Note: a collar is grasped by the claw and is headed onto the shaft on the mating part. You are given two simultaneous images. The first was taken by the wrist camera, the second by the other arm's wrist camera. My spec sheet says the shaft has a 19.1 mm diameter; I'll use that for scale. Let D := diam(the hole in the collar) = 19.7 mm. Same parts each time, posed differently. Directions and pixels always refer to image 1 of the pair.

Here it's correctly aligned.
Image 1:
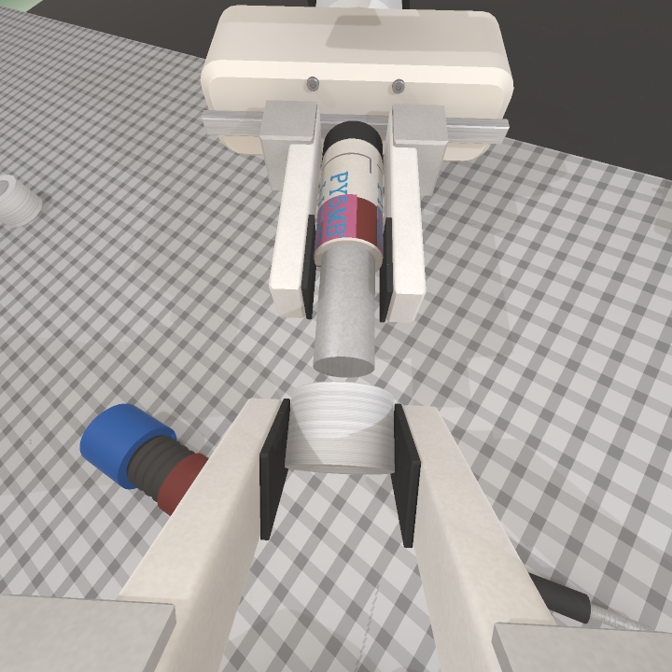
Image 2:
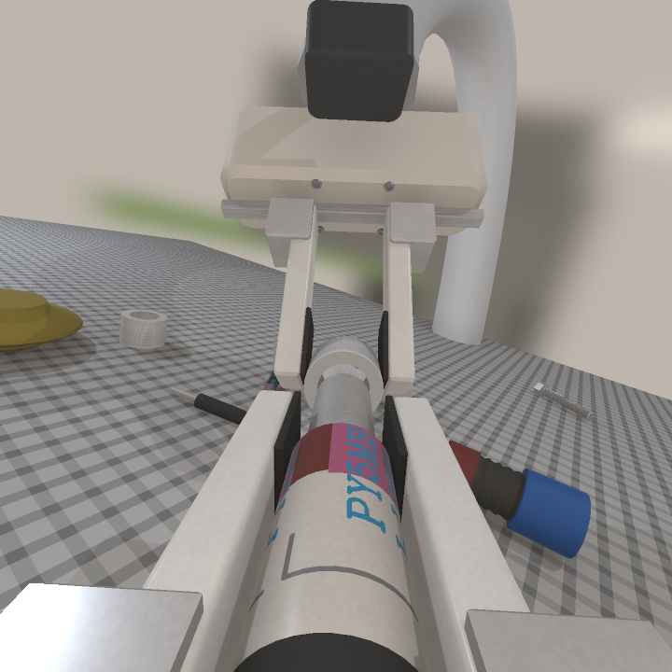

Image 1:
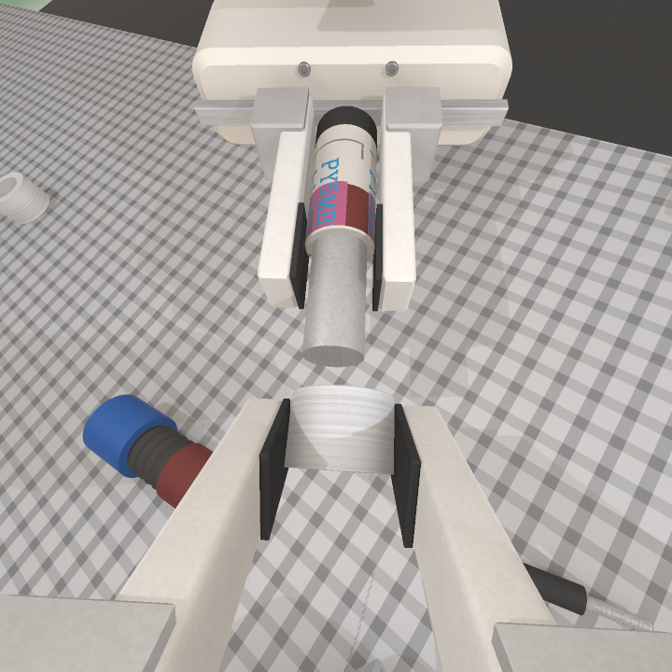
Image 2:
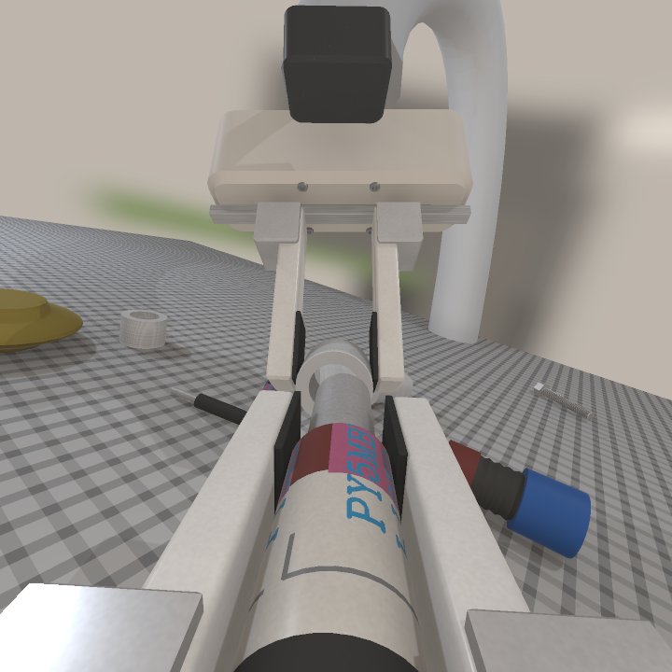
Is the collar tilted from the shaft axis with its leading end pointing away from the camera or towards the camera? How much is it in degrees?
3 deg towards

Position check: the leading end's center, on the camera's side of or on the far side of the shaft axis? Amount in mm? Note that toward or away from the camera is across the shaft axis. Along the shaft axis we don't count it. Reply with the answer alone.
1 mm to the far side
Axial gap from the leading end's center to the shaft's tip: 12 mm
